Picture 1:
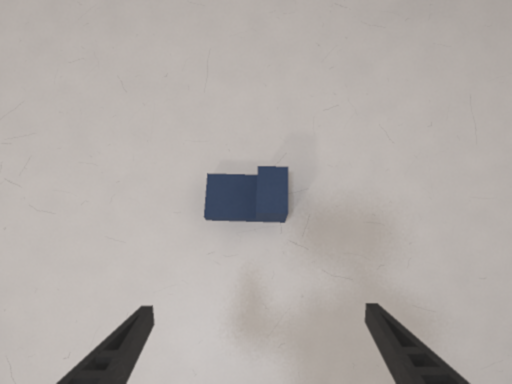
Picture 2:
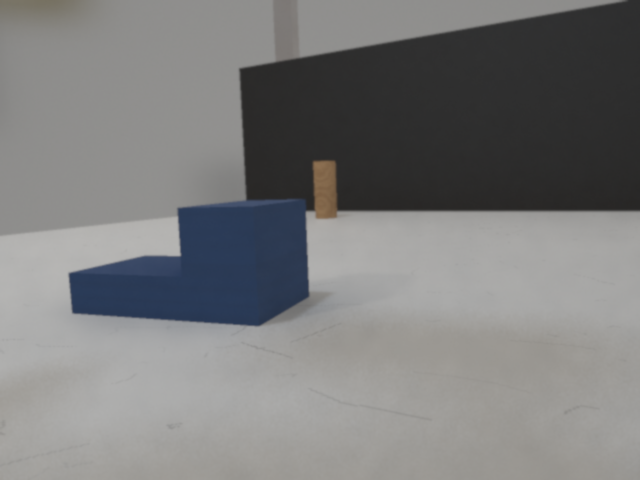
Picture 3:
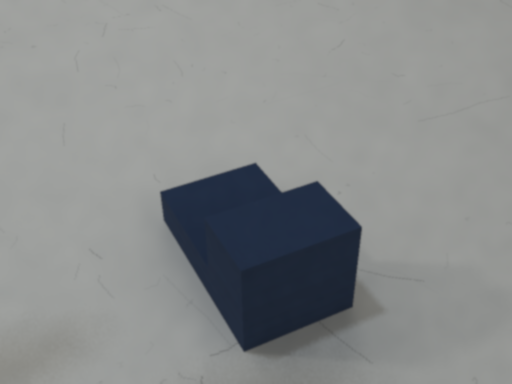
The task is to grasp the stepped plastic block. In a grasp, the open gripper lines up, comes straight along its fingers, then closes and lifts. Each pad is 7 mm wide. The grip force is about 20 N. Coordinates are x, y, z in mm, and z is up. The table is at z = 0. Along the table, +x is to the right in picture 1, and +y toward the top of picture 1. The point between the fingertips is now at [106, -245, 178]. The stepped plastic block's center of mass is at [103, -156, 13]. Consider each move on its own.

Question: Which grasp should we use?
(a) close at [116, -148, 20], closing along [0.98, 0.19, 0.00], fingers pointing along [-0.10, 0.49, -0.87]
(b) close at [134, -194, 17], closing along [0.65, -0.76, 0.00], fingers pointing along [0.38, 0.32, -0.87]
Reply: (a)

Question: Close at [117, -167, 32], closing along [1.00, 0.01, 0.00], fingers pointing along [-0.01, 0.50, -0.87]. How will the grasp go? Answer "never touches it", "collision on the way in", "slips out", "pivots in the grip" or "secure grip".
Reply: secure grip

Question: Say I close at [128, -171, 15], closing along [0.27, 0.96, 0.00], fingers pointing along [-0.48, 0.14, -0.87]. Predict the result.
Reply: A finger catches its edge, and pushes it aside.

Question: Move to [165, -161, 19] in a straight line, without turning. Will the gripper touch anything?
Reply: Yes

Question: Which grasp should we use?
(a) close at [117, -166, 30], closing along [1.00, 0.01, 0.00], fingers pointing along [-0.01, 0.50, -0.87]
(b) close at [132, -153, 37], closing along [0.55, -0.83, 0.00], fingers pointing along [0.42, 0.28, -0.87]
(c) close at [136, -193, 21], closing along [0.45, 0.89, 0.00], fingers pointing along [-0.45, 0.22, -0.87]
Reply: (a)

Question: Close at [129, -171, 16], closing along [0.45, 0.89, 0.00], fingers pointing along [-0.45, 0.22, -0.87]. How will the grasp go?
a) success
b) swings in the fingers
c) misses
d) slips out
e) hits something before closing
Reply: d

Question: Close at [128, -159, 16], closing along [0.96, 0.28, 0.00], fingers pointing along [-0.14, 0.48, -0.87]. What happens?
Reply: It's held firmly, and lifts cleanly.

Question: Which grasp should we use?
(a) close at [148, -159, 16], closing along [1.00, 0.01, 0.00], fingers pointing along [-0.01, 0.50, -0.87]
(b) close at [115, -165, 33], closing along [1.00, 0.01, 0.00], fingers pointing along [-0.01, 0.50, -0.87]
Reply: (b)

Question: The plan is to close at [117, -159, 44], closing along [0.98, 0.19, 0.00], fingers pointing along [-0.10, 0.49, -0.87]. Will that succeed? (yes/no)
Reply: no

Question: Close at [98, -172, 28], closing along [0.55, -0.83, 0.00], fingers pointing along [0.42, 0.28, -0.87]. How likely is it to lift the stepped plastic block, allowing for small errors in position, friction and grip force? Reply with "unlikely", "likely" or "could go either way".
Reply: unlikely
